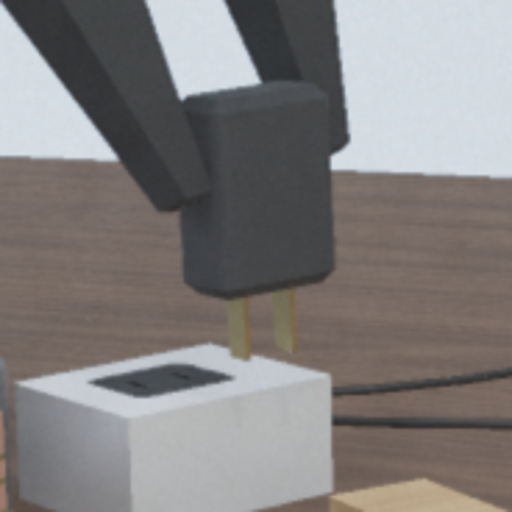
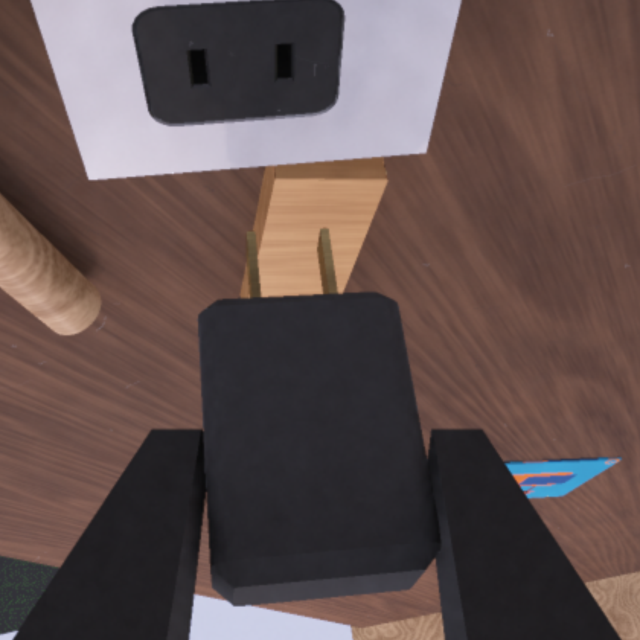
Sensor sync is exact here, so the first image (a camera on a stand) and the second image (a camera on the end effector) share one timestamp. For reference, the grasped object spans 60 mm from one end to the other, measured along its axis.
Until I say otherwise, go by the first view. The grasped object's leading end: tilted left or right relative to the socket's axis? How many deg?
Right, 2°
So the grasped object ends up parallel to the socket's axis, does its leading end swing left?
Yes
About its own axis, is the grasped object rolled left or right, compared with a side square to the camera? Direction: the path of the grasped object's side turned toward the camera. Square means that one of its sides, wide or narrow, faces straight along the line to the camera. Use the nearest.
Right
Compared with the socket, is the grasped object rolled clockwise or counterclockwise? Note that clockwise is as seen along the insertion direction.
Clockwise
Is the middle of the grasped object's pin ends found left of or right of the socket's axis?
Right
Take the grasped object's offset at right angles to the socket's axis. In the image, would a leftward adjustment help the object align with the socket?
Yes
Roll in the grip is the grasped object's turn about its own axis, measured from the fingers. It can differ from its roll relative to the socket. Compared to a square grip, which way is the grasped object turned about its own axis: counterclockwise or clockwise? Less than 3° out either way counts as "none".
Clockwise
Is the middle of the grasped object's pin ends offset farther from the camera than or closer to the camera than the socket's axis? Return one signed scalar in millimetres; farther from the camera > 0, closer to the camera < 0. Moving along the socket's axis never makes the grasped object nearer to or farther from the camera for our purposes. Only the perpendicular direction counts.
-21.0
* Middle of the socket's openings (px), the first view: (160, 379)
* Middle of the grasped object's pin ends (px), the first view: (263, 354)
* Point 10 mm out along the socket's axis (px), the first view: (159, 338)
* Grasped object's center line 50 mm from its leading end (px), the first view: (252, 134)
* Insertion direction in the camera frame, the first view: [0.05, 0.98, 0.20]
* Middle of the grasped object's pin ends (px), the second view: (286, 238)
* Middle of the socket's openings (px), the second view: (242, 66)
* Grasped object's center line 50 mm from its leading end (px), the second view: (318, 518)
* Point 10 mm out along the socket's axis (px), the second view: (248, 118)
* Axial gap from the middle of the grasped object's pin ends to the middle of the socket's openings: 10.4 mm
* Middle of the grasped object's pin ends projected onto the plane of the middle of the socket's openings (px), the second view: (280, 191)
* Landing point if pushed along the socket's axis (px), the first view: (264, 399)
